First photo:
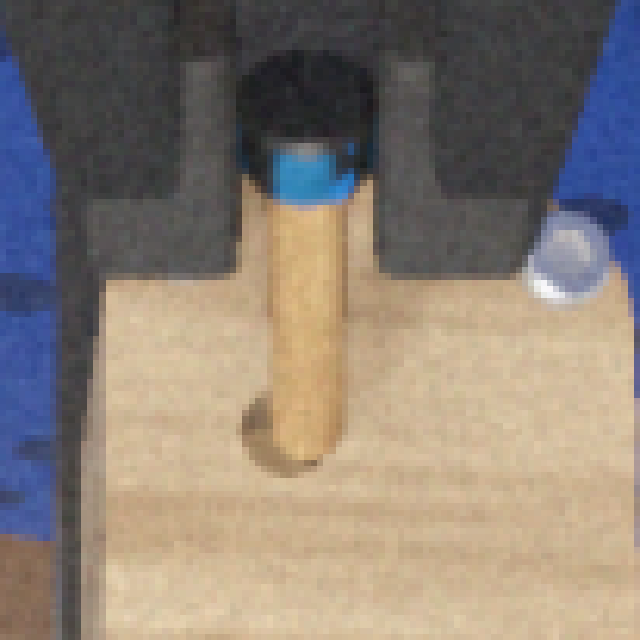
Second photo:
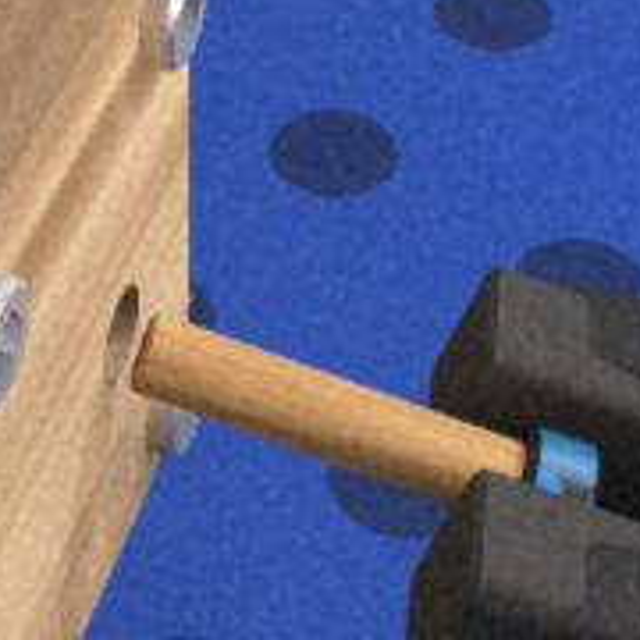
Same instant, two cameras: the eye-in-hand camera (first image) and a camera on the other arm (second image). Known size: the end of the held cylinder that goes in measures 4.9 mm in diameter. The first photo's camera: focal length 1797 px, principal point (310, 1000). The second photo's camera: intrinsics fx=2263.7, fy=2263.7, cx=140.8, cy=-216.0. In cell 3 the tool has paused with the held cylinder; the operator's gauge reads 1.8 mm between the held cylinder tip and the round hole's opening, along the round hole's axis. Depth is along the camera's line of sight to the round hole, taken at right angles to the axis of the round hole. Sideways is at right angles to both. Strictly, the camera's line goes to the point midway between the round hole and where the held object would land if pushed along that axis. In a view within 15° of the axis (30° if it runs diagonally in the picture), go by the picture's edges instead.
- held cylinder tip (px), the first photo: (307, 432)
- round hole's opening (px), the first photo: (285, 433)
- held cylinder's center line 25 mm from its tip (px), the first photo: (307, 143)
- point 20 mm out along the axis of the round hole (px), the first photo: (340, 311)
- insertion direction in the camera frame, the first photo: [-0.18, 0.05, 0.98]
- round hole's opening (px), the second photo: (121, 334)
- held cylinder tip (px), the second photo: (141, 350)
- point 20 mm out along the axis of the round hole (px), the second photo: (439, 419)
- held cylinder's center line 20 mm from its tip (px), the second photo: (450, 461)
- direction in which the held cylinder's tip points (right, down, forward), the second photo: [-0.94, -0.34, -0.02]
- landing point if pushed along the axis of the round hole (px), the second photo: (113, 343)
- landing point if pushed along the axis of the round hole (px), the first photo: (303, 441)
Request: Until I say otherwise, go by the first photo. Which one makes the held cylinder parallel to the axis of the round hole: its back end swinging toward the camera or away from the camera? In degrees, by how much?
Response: toward, 13 degrees
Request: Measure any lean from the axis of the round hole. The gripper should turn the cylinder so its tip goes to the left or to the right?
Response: So the tip goes to the left.
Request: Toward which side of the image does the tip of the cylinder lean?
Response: Right
